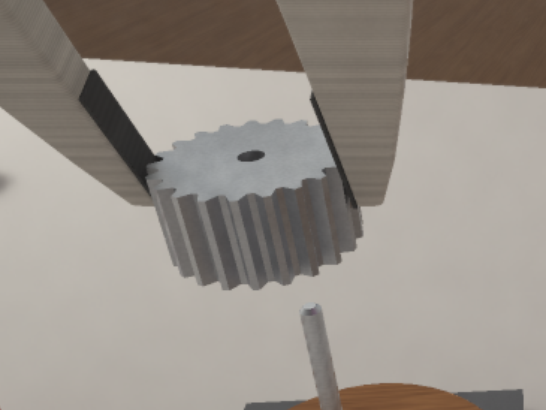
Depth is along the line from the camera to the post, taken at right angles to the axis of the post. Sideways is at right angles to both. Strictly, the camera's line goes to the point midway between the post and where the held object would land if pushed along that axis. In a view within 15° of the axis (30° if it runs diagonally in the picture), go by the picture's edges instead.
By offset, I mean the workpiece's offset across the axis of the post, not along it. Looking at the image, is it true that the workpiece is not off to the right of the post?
Yes
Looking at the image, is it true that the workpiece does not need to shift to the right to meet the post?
No
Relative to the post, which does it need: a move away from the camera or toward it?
away
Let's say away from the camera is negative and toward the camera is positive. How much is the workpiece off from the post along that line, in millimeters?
+6.8 mm
